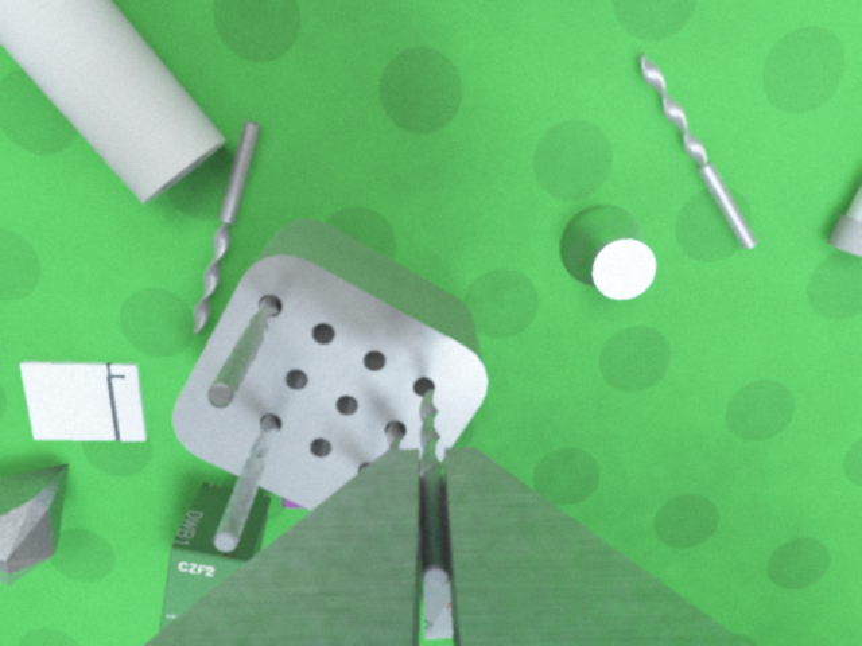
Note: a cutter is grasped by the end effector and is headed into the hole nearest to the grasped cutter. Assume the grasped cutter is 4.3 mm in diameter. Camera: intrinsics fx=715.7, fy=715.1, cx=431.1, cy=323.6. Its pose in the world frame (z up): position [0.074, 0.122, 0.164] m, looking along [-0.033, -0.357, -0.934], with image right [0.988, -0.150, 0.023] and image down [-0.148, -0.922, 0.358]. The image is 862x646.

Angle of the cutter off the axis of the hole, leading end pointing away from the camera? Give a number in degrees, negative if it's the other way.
0
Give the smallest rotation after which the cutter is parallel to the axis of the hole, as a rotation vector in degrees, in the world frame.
[0, 0, 0]
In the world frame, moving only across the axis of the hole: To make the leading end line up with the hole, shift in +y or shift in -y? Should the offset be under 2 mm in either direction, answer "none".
none
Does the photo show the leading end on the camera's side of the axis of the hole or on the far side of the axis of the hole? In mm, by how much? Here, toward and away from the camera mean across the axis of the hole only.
1.3 mm to the camera's side
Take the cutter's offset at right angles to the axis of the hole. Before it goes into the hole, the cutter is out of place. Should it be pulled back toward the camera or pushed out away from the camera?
Pushed out
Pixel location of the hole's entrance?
[424, 387]
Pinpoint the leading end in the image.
[428, 396]
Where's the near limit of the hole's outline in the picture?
[423, 376]
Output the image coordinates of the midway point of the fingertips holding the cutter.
[432, 475]
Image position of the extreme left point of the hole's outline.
[412, 387]
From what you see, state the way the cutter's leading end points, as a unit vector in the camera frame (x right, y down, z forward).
[-0.02, -0.36, 0.93]
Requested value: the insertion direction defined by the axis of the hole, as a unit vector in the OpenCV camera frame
[-0.02, -0.36, 0.93]
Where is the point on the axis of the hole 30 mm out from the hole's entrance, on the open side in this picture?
[426, 454]
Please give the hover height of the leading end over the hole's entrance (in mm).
7.4
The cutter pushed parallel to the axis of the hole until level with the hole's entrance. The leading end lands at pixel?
[427, 382]
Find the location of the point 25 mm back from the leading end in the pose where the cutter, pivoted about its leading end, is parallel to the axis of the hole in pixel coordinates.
[430, 455]
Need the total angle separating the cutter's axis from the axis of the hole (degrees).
0
